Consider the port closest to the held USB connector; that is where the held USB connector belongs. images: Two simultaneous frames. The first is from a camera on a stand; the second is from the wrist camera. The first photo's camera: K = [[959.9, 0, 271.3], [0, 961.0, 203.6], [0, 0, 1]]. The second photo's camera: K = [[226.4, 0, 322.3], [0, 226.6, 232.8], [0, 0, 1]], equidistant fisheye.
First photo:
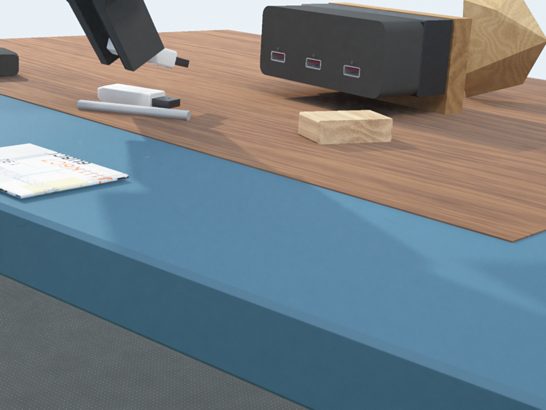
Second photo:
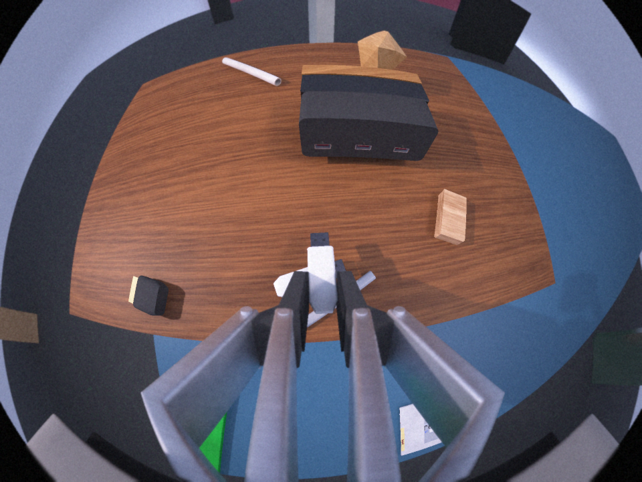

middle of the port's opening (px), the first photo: x=278, y=56
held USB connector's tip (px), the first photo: x=182, y=62
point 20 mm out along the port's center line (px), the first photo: x=254, y=58
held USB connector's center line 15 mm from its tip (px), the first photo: x=163, y=57
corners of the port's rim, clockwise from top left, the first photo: x=272, y=51, x=284, y=54, x=284, y=61, x=271, y=59
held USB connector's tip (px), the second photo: x=319, y=234
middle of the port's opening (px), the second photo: x=322, y=146
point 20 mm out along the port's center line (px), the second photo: x=322, y=166
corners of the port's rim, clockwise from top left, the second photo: x=315, y=144, x=330, y=144, x=330, y=148, x=315, y=148
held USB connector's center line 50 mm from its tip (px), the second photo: x=323, y=308
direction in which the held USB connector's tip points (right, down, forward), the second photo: [-0.06, -0.83, 0.55]
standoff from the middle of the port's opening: 74.4 mm
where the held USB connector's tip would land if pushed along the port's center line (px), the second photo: x=319, y=147
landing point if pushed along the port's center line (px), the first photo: x=275, y=57
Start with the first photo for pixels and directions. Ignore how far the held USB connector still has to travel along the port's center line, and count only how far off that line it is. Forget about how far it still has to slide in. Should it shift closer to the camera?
Yes
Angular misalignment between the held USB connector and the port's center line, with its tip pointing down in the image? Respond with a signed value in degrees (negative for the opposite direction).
14
